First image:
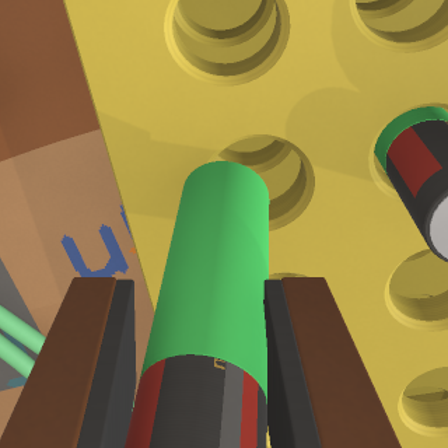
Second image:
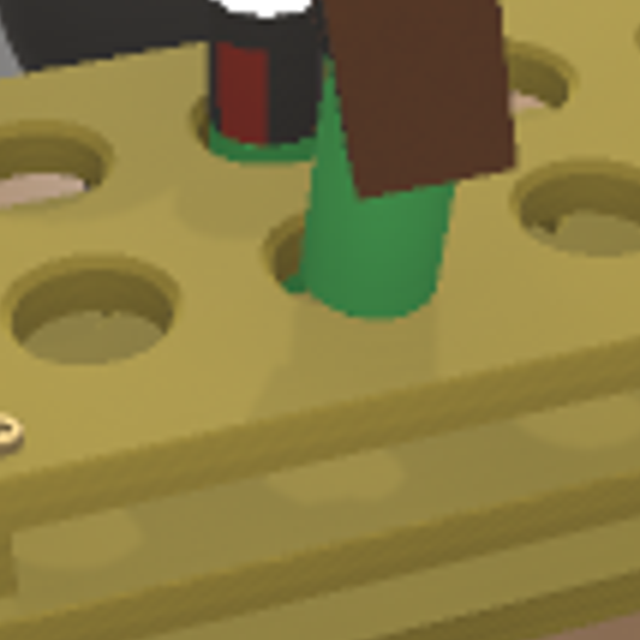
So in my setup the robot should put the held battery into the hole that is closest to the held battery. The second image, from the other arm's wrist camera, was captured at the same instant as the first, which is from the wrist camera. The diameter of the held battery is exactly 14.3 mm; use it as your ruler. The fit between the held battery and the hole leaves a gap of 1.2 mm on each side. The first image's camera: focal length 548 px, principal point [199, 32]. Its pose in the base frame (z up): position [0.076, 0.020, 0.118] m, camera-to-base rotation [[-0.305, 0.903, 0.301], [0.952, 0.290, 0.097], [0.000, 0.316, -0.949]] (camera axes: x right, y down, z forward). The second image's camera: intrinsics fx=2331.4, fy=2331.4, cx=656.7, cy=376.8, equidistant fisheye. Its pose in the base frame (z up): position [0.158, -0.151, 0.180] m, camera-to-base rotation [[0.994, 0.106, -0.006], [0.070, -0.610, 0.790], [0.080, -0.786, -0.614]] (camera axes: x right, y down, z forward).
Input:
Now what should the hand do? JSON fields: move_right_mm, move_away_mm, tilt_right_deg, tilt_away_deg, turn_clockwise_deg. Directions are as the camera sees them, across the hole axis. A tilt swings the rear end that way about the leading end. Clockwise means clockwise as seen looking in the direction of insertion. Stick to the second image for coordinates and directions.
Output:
{"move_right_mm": -1.9, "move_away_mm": 5.2, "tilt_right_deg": -6, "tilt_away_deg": 6, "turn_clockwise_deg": 0}
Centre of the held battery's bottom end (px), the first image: [225, 194]
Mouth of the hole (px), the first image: [257, 185]
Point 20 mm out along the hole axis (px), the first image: [273, 272]
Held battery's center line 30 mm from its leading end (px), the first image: [205, 367]
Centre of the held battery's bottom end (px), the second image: [368, 274]
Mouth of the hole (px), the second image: [350, 254]
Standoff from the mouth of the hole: 1.1 mm
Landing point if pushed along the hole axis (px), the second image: [368, 283]
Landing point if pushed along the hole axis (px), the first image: [225, 190]
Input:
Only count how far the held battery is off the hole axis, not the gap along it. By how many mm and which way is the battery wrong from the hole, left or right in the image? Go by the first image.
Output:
5.5 mm left
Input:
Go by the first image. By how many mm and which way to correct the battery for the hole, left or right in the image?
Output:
5.5 mm right
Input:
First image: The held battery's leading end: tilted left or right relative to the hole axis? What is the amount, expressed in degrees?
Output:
Right, 8°
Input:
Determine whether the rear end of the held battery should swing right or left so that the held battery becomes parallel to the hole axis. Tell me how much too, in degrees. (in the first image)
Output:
Right, 8°
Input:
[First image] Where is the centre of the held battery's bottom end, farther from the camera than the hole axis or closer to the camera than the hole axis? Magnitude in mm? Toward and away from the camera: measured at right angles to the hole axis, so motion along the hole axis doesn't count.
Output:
Farther, 0.4 mm
